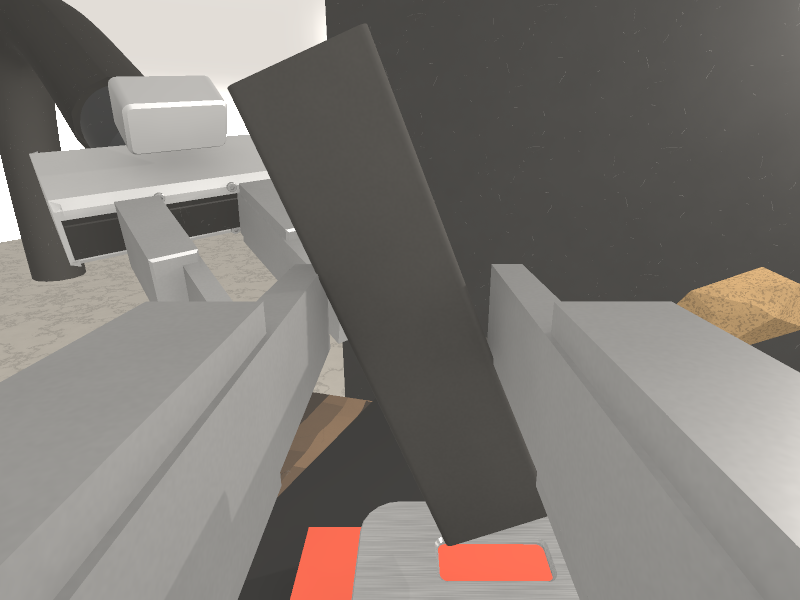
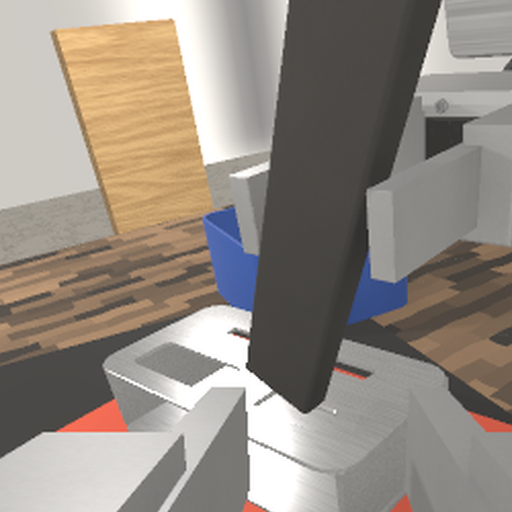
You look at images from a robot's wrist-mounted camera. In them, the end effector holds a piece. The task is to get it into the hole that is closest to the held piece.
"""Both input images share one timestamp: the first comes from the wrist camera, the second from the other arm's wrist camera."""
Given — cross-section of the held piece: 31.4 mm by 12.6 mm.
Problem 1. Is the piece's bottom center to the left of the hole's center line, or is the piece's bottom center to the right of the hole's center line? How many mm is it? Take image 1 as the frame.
Left, 0.7 mm
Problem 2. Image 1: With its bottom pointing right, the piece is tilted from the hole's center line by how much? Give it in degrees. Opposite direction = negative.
21
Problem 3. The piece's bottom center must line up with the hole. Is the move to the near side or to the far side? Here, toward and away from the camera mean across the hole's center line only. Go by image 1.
Near side
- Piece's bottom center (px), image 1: [494, 514]
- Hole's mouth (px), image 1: [493, 558]
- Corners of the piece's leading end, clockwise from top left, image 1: [442, 514], [540, 483], [552, 514], [445, 547]
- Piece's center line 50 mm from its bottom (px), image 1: [433, 371]
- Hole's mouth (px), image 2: [294, 408]
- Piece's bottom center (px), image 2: [285, 383]
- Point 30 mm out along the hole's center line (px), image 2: [284, 340]
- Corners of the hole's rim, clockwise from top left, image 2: [253, 404], [276, 389], [337, 412], [314, 430]
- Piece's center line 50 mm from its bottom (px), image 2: [307, 272]
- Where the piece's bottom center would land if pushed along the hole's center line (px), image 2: [289, 412]
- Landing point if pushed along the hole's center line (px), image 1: [491, 550]
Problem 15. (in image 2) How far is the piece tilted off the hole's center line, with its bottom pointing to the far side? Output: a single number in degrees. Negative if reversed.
17
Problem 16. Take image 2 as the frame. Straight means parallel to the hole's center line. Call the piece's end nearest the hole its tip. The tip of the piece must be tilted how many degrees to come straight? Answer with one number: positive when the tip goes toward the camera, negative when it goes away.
+17°
